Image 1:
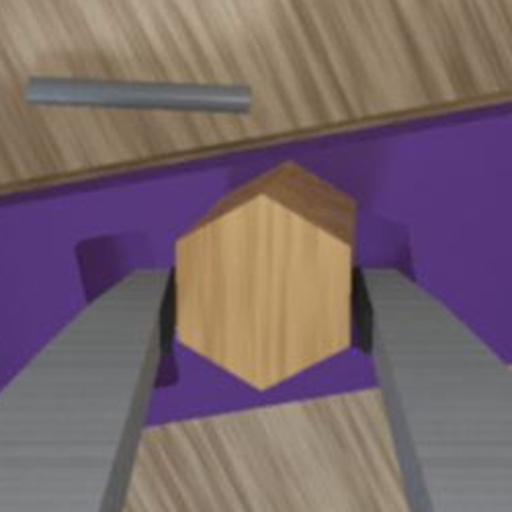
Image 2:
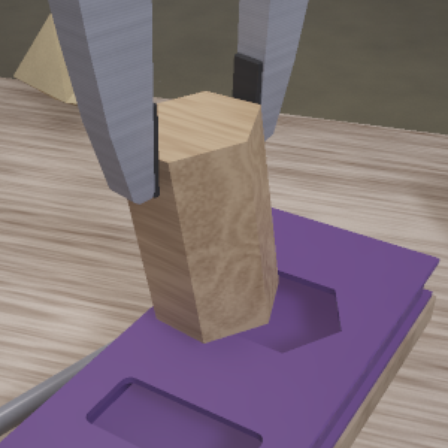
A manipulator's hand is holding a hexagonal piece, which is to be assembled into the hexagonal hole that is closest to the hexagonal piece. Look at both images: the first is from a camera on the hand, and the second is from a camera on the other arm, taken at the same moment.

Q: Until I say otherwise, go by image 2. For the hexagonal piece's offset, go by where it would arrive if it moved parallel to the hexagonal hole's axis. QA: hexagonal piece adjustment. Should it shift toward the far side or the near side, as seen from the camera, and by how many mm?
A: Far side, 3.1 mm
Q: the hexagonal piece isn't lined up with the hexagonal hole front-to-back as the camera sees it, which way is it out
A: forward, toward the camera
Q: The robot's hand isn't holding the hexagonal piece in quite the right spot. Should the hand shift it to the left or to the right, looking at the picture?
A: It should shift it to the right.
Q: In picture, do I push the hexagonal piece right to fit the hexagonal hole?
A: Yes
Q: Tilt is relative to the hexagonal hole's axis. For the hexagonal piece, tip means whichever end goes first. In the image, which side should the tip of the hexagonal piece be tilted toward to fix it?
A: Left
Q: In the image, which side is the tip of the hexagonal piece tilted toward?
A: Right
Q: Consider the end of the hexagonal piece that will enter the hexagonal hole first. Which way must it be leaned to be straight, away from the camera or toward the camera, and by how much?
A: Toward the camera, 2°
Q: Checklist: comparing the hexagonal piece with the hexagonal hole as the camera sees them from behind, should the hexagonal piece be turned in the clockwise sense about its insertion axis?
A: No
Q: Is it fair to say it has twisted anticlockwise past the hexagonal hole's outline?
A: No
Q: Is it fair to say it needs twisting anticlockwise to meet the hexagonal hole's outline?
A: Yes
